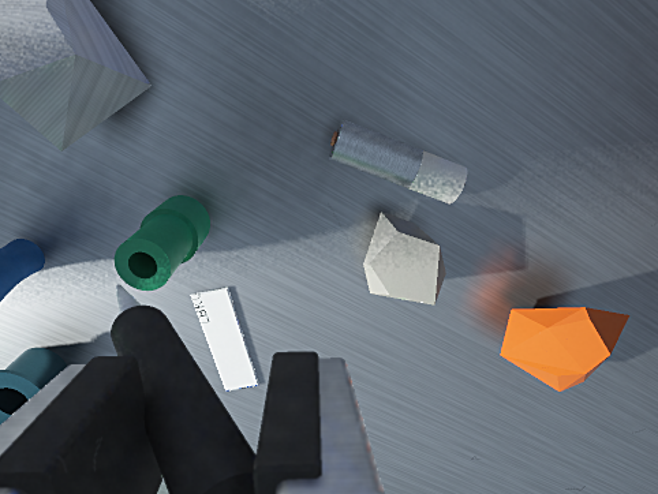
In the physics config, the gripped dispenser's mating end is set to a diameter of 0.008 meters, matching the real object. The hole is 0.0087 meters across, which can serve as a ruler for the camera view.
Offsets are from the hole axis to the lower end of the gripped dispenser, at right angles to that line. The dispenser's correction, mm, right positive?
0.6 mm

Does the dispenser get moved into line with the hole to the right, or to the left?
right

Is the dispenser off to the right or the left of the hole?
It's off to the left.

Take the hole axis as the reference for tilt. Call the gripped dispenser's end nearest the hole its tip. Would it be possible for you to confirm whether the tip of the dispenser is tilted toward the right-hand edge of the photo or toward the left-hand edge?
It is tilted toward the left-hand edge.

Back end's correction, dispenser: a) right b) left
b
